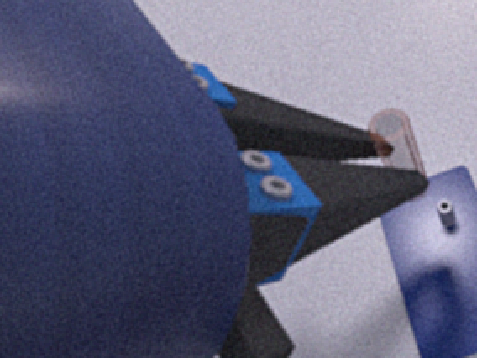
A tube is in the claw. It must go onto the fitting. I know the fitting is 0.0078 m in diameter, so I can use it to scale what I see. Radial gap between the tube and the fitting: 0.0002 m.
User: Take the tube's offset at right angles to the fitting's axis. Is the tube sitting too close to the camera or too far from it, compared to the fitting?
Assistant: Too close
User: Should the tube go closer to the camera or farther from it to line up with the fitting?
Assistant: Farther
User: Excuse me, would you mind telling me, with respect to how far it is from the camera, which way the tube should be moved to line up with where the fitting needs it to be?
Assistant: Farther from the camera
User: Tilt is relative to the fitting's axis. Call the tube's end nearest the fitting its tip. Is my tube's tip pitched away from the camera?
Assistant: No.
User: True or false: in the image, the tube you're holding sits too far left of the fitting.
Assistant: True
